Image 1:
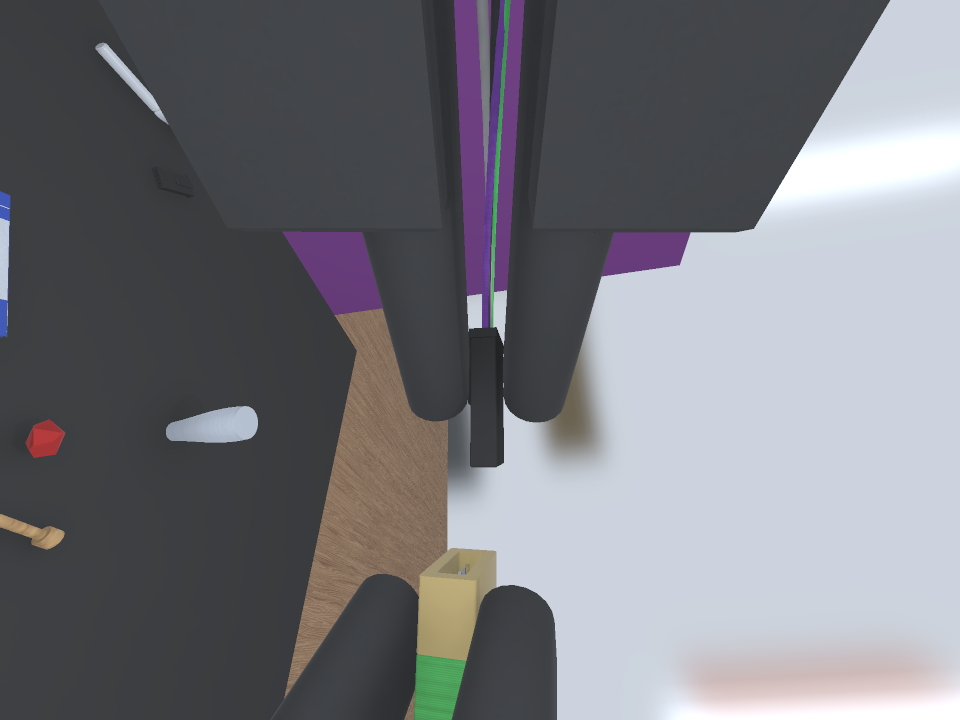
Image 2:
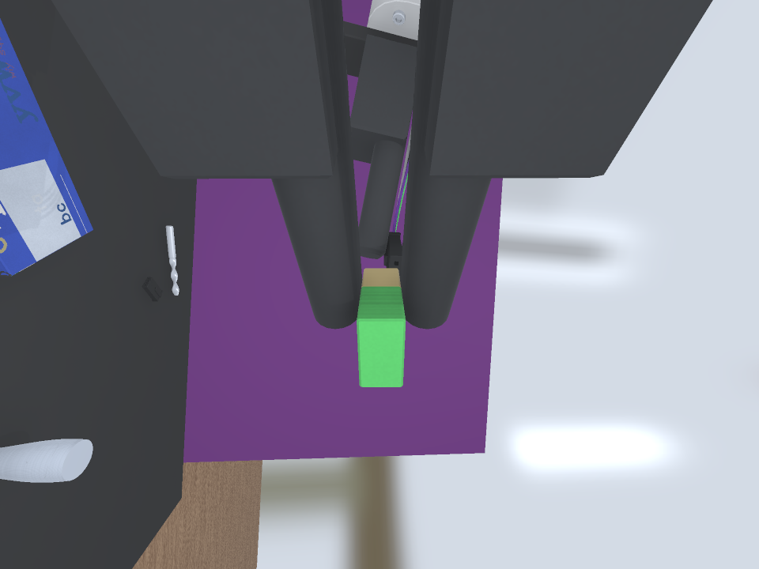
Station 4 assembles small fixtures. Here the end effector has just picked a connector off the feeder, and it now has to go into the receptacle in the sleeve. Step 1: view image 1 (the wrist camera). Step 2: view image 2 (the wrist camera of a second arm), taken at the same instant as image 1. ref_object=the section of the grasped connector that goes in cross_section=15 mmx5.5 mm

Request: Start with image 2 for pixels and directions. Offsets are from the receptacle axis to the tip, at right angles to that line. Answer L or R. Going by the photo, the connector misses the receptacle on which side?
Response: R

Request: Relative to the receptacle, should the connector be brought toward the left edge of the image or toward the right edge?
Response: It should be brought toward the left edge.
